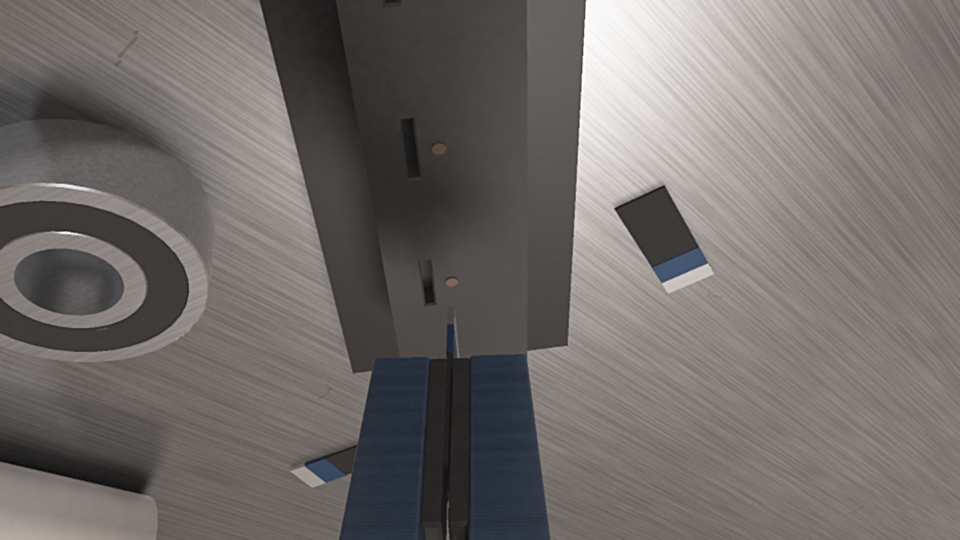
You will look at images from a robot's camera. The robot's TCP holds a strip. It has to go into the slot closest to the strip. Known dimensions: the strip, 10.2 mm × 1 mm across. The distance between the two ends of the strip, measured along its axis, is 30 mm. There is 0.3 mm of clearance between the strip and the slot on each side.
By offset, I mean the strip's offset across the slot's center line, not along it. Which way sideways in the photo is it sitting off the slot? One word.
right
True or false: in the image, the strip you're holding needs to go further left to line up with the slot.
True
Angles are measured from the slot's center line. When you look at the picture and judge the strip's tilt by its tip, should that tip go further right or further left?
The tip should go further left.
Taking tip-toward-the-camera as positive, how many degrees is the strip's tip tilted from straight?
-11 degrees
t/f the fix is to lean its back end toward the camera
false
